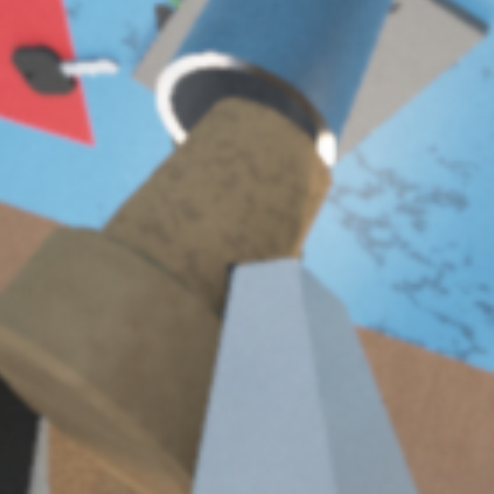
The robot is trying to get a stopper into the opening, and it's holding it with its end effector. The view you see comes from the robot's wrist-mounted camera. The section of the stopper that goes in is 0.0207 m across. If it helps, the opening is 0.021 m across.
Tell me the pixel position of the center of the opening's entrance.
(242, 124)
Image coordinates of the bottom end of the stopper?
(270, 148)
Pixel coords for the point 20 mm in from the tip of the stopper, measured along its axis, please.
(177, 282)
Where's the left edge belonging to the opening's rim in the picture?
(170, 89)
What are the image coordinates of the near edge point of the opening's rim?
(263, 77)
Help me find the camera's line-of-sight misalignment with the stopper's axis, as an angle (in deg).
63
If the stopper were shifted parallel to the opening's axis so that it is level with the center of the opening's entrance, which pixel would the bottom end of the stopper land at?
(281, 123)
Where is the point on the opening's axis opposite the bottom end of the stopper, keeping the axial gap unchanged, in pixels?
(230, 149)
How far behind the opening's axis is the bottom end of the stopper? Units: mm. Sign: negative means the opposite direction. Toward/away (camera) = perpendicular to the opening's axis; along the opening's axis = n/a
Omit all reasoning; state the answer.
-3.9
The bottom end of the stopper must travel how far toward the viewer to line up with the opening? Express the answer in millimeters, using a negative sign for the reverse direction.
-3.9
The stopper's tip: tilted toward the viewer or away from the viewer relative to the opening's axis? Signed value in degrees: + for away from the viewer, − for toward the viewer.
-8
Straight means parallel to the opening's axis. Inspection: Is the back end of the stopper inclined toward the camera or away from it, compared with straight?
The back end is inclined 8° away from the camera.
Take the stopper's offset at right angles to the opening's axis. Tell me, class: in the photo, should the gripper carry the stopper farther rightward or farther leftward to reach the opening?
It should carry it farther leftward.
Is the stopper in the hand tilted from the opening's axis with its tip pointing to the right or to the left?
right
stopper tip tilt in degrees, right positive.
9
